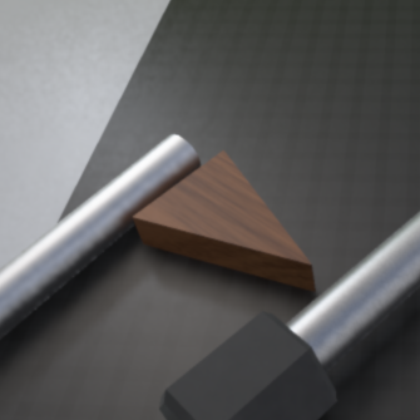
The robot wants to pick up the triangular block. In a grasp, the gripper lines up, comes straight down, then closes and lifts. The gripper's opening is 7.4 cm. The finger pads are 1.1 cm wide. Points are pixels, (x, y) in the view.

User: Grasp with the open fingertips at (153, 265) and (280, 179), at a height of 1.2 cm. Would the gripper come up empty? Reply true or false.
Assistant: false
